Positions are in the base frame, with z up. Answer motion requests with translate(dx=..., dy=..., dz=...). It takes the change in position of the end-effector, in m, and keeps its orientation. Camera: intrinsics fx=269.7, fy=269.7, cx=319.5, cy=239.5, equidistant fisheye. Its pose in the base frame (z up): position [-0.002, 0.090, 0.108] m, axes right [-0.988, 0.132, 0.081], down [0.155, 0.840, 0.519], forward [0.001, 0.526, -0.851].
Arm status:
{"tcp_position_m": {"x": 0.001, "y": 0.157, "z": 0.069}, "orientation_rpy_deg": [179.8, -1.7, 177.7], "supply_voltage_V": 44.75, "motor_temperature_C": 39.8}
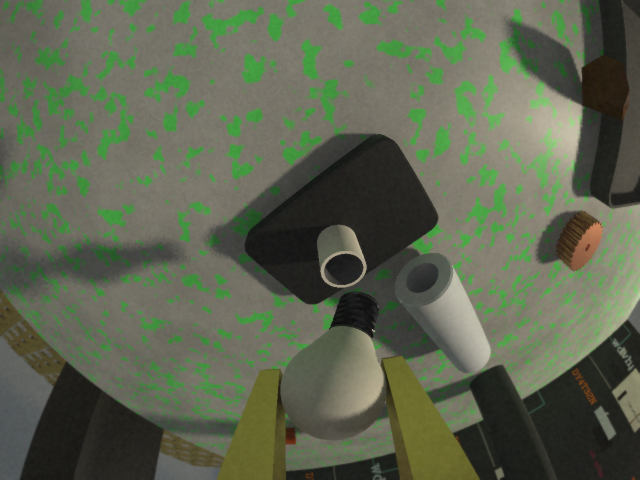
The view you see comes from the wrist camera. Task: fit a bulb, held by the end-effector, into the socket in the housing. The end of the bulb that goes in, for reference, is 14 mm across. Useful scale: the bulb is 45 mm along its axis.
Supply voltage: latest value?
44.75 V
